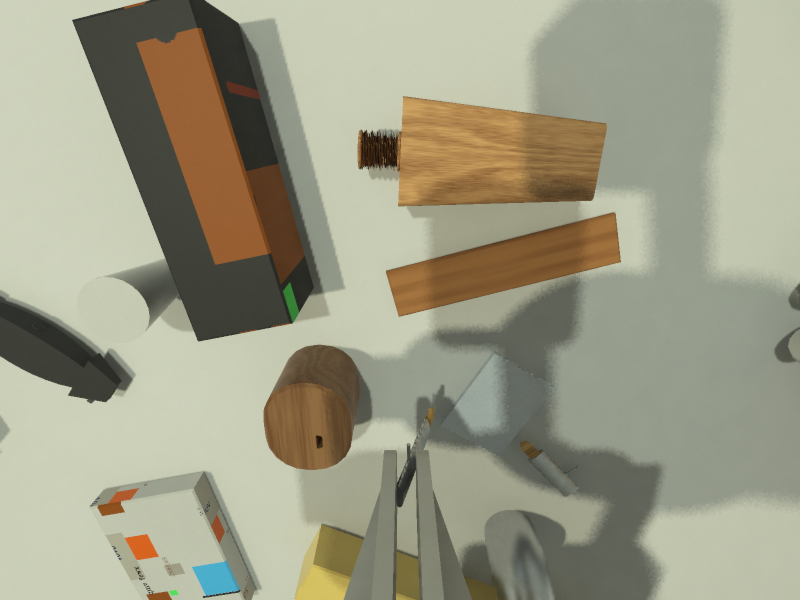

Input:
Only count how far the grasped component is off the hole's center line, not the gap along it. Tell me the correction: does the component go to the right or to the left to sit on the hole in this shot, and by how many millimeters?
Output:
To the left, 30.4 millimeters
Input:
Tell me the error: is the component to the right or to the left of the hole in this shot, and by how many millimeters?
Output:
To the right, 30.4 millimeters
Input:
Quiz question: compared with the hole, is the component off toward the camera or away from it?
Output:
Toward it
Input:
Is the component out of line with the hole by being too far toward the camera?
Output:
Yes
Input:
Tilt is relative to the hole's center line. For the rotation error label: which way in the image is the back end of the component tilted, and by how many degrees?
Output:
Left, 17°
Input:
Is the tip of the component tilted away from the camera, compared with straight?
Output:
No
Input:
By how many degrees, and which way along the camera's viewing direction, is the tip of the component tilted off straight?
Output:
10° toward the camera
